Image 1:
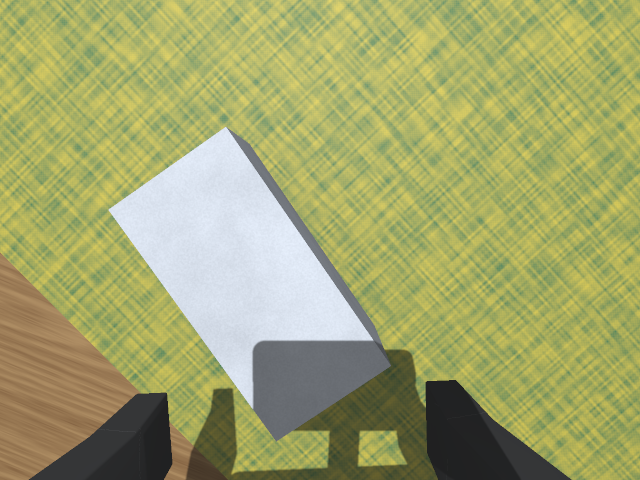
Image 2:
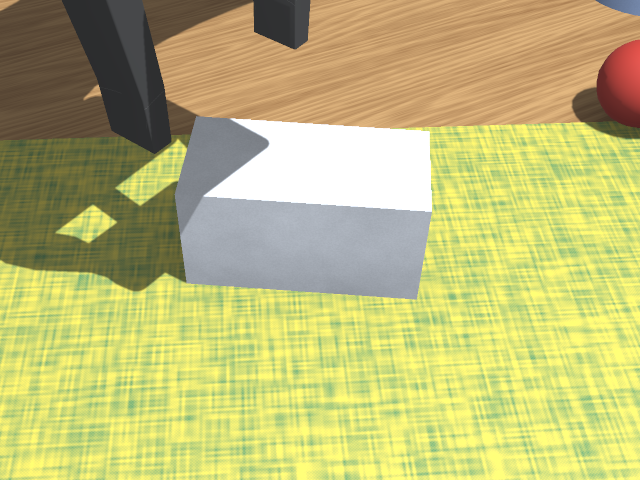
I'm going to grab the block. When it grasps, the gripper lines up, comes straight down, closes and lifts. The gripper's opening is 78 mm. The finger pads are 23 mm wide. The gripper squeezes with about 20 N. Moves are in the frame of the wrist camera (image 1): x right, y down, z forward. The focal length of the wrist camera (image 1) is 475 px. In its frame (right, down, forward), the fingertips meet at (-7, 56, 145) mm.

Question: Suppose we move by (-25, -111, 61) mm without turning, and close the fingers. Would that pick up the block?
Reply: No.

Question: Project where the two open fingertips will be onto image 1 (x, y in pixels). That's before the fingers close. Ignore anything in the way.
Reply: (157, 116) and (337, 108)

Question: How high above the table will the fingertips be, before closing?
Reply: 23 mm
